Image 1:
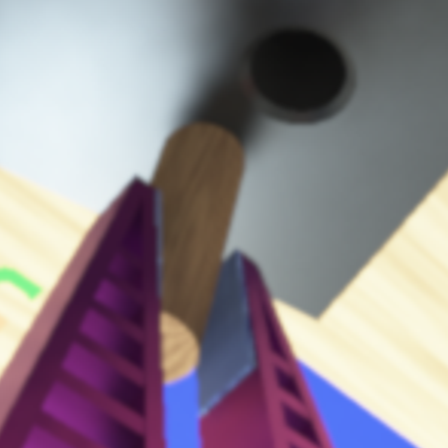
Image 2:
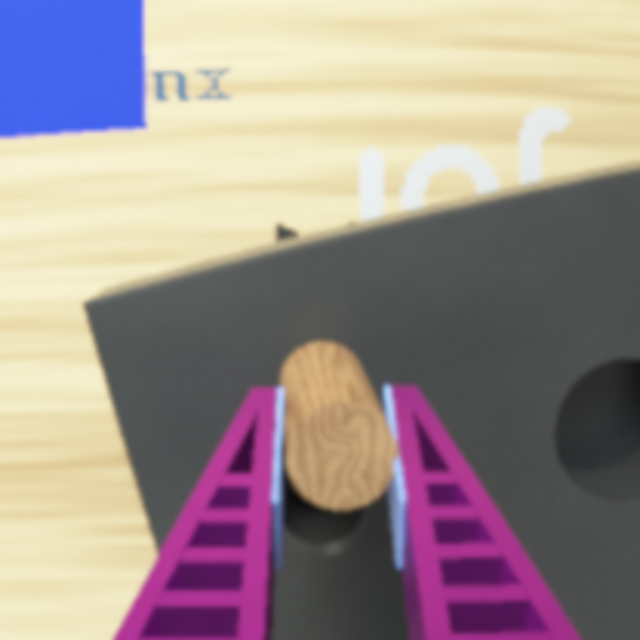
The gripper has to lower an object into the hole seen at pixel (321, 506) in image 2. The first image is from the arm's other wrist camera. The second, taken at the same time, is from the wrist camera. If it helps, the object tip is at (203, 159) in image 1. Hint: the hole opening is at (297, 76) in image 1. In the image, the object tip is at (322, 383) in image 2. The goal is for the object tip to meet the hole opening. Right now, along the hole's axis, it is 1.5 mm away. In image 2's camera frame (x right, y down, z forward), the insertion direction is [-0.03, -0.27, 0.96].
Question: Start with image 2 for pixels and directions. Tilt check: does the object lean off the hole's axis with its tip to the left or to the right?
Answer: Left
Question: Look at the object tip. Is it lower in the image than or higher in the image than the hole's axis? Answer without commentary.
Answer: Higher
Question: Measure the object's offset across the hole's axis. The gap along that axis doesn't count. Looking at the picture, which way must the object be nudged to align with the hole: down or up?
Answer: Down
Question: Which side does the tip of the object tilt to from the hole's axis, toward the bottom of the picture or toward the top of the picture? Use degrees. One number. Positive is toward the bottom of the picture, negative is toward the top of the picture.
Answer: -1
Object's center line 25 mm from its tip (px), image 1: (167, 275)
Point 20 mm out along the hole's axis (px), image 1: (283, 165)
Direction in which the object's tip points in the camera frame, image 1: [0.20, -0.66, 0.73]
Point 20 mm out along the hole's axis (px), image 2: (325, 553)
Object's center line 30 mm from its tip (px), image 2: (337, 438)
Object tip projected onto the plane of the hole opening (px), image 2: (322, 381)
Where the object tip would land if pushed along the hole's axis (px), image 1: (204, 153)
